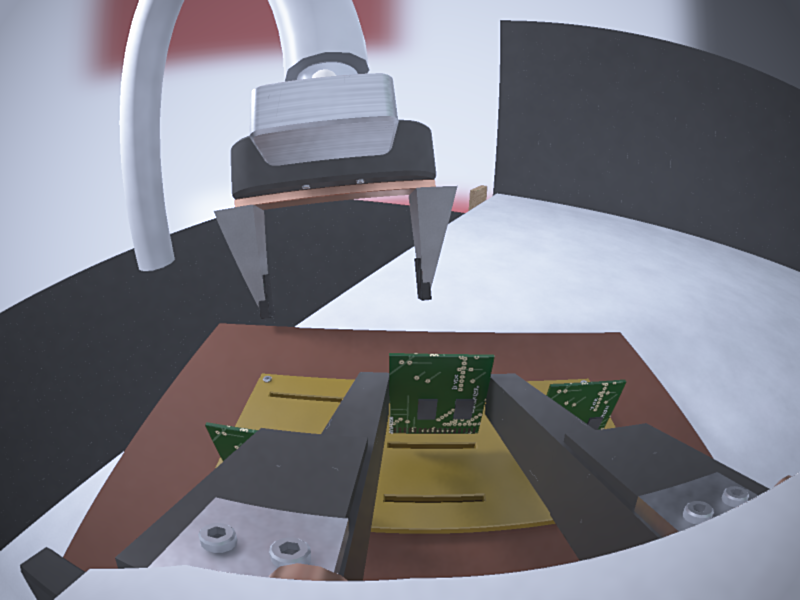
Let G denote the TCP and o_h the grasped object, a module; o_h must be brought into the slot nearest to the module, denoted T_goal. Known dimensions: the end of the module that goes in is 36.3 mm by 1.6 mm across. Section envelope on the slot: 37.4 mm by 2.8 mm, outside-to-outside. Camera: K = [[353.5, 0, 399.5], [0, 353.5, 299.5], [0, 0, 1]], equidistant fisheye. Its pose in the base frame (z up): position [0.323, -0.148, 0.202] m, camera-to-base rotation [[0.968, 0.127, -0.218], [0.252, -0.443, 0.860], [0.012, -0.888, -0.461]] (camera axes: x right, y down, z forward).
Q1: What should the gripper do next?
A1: It's lined up and straight, so slide it straight in.
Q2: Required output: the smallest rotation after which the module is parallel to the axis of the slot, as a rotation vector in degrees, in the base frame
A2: [0, 0, 0]
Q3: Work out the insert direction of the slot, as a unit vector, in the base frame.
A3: [0.00, 0.00, -1.00]
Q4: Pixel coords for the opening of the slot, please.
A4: (432, 445)
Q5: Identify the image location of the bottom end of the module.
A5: (434, 433)
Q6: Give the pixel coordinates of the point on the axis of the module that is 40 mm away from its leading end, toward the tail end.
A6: (442, 355)
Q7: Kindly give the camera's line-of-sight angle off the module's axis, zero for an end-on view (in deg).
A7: 41 degrees
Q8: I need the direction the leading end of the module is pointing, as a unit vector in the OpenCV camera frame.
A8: [-0.01, 0.89, 0.46]
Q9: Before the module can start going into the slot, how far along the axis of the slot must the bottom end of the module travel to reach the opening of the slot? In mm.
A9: 8.4 mm
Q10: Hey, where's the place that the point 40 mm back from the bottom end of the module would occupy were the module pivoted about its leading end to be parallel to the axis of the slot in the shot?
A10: (442, 355)
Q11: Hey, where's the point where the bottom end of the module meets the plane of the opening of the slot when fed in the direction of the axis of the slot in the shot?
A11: (432, 445)
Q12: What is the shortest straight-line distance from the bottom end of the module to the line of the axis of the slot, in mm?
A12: 0.0 mm
